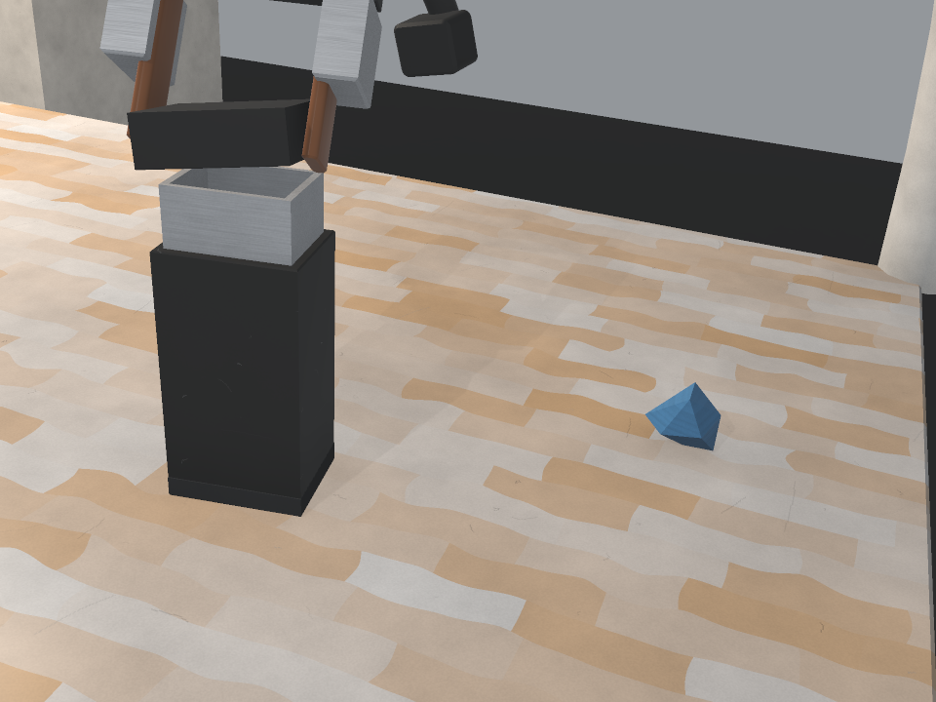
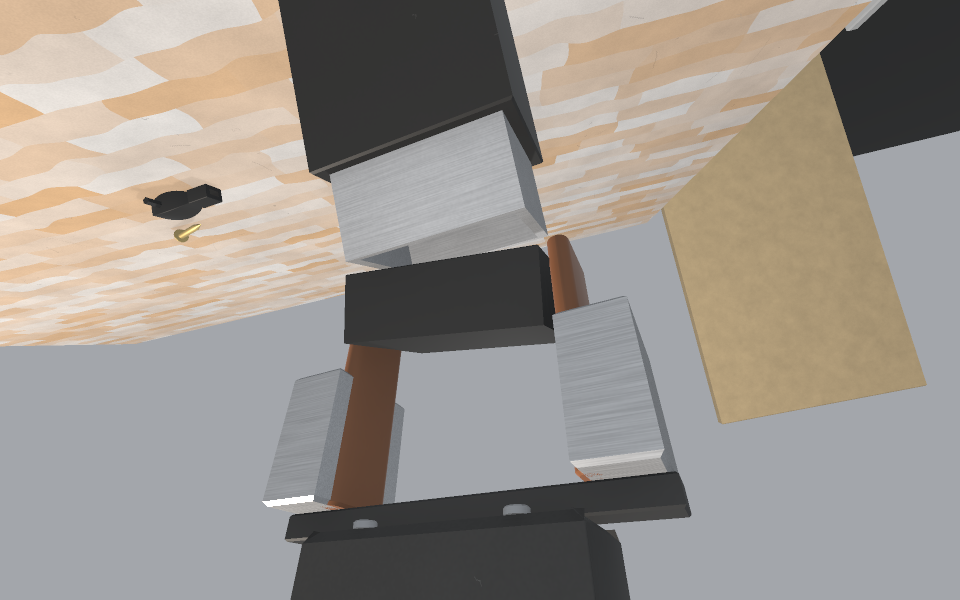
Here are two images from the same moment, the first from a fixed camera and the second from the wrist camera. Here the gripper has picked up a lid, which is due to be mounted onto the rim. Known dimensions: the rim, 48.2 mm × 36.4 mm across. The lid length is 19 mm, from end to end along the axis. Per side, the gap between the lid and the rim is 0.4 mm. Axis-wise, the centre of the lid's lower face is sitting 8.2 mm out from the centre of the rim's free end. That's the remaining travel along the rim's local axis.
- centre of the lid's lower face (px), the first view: [233, 160]
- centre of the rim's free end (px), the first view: [243, 177]
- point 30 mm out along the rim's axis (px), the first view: [240, 94]
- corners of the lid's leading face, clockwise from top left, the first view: [134, 170], [184, 155], [323, 151], [290, 166]
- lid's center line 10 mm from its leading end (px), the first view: [230, 131]
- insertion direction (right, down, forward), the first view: [-0.07, 0.89, 0.45]
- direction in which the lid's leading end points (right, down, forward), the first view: [0.04, 0.95, 0.30]
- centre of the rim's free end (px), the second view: [455, 247]
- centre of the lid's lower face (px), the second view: [466, 278]
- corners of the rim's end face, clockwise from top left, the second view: [345, 261], [524, 207], [548, 236], [409, 275]
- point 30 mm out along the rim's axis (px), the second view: [478, 352]
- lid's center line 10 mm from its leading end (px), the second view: [467, 312]
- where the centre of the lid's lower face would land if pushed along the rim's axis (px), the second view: [460, 251]
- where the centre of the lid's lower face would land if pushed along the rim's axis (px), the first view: [234, 182]

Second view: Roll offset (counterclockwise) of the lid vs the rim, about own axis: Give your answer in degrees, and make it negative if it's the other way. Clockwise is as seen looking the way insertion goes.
3

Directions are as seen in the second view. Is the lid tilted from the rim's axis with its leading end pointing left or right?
right

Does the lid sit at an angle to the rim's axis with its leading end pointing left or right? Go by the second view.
right

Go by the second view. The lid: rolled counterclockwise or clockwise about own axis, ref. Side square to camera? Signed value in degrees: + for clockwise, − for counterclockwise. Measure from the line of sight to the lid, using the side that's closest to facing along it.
-23

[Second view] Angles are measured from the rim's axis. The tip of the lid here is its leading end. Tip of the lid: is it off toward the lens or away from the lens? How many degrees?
Away from the lens, 5°

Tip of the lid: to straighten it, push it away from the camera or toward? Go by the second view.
Toward

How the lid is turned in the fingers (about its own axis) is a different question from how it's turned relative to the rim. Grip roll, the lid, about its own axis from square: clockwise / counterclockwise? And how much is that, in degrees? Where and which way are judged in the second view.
2° clockwise

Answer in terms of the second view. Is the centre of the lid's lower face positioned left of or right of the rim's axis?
right

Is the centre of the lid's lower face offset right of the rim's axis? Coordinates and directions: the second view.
yes

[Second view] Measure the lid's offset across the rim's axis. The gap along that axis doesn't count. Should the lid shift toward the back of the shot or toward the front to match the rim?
Toward the front

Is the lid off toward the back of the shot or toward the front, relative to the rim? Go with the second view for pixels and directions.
Toward the back
